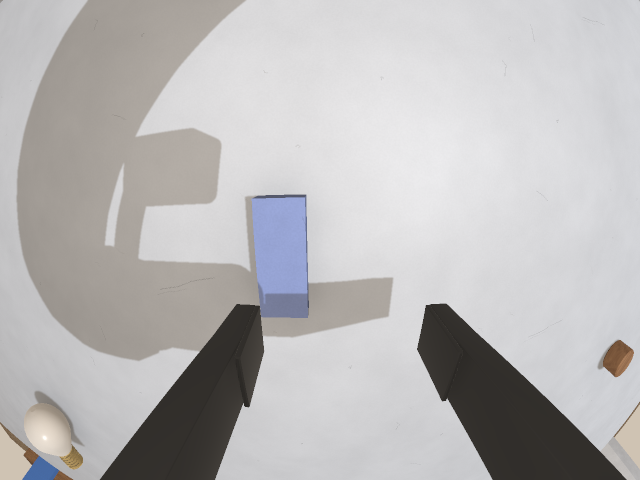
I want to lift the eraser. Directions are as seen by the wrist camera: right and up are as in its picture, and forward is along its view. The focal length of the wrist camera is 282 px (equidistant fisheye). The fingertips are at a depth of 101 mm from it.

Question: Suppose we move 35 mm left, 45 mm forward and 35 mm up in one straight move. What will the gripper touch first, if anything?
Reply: The table

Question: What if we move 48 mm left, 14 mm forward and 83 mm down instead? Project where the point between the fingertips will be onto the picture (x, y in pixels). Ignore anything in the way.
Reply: [245, 459]

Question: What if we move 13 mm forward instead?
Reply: [341, 321]
